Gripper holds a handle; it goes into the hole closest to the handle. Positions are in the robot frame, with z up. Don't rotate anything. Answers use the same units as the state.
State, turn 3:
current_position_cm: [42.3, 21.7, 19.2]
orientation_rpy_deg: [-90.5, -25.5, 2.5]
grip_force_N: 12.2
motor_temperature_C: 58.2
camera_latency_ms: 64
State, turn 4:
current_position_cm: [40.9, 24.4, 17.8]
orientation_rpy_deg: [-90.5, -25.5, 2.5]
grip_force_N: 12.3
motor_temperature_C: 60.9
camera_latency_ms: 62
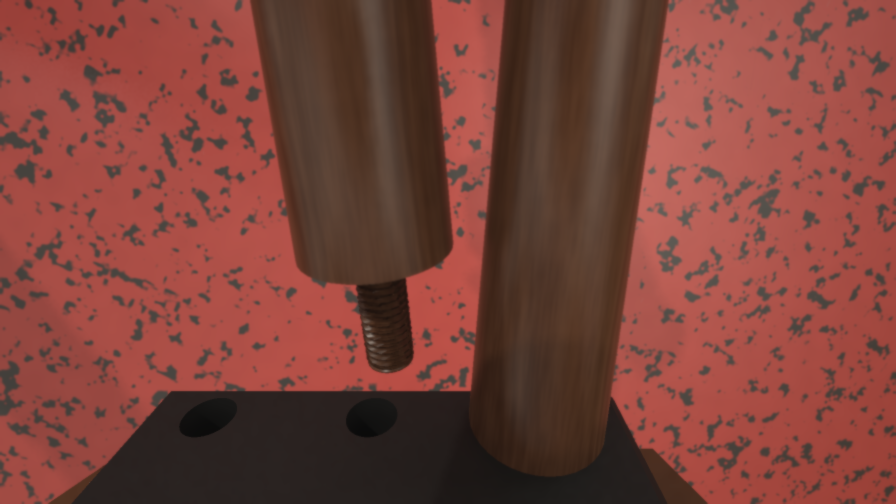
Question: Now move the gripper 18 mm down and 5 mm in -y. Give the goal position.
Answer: [40.9, 23.9, 16.0]
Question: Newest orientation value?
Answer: [-90.5, -25.5, 2.5]
